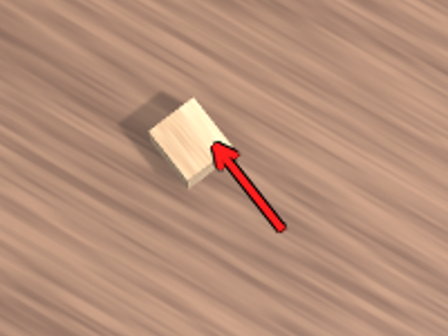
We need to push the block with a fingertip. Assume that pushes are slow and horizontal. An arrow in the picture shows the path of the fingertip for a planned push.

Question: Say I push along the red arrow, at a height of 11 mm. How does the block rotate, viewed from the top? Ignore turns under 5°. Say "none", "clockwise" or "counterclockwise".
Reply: counterclockwise

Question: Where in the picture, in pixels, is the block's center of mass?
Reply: (190, 143)

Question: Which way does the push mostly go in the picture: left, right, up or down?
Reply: up
